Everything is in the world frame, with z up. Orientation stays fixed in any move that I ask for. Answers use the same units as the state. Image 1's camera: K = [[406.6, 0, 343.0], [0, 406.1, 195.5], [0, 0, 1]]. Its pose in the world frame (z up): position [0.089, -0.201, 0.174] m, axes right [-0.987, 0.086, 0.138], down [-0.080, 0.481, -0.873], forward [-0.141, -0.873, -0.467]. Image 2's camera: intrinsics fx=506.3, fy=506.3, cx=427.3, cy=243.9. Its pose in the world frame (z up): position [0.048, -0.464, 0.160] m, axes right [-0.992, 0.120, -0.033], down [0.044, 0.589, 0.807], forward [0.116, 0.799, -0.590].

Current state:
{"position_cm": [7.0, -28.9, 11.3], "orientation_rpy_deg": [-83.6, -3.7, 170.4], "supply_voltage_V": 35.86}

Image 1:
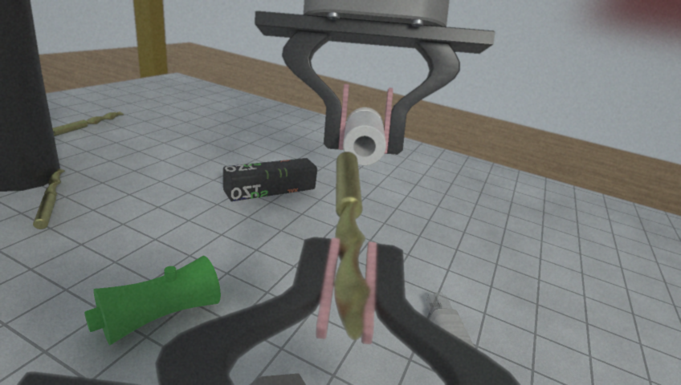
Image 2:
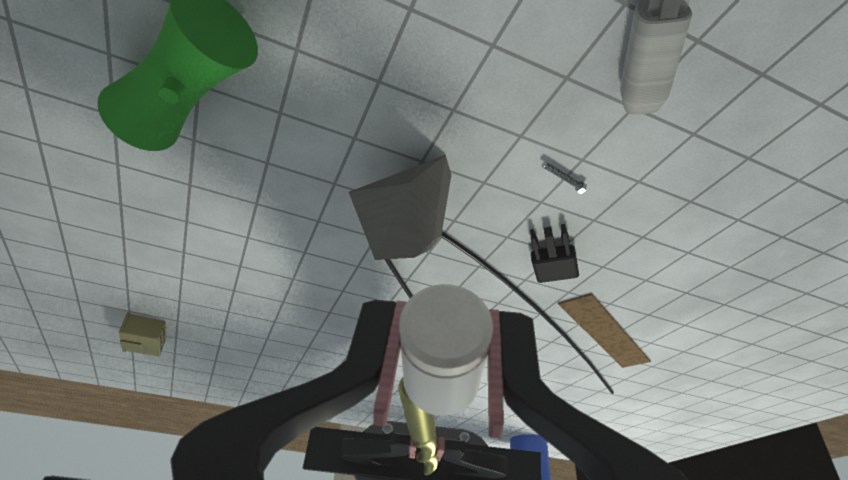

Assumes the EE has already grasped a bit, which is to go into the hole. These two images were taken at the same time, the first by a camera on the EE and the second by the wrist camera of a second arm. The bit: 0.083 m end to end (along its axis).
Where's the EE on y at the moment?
-28.9 cm
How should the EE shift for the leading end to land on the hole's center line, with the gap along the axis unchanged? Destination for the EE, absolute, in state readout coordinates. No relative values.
[6.4, -28.8, 11.5]
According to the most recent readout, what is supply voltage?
35.86 V
